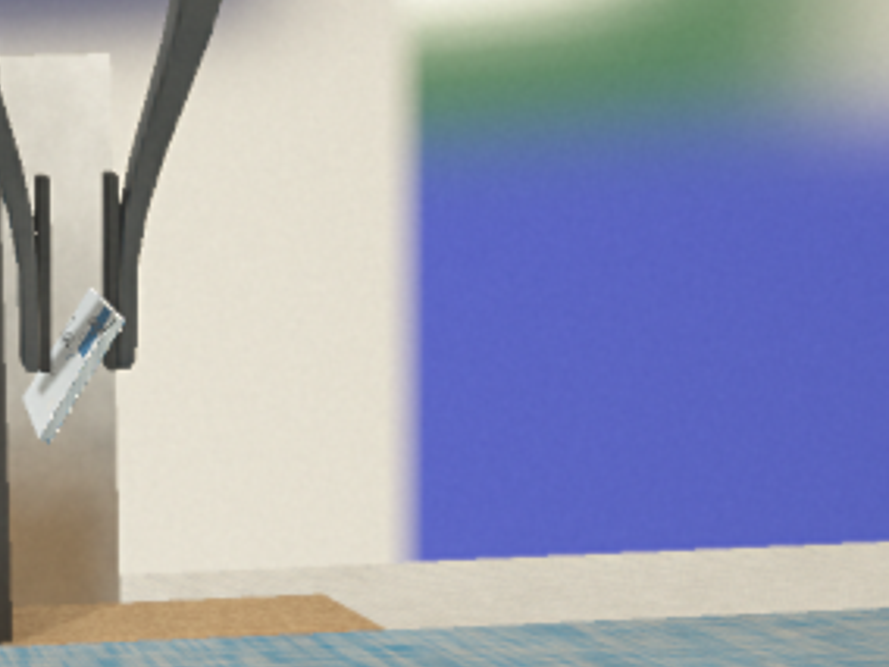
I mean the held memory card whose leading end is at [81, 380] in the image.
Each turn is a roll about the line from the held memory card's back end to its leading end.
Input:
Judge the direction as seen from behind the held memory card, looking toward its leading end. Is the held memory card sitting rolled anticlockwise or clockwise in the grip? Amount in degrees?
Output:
anticlockwise, 31.7 degrees

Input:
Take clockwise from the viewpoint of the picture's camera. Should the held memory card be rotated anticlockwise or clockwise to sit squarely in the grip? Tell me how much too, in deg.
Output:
anticlockwise, 31.7 degrees

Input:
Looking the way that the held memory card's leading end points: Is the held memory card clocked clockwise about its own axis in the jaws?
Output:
no

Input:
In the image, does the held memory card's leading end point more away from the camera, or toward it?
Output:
toward
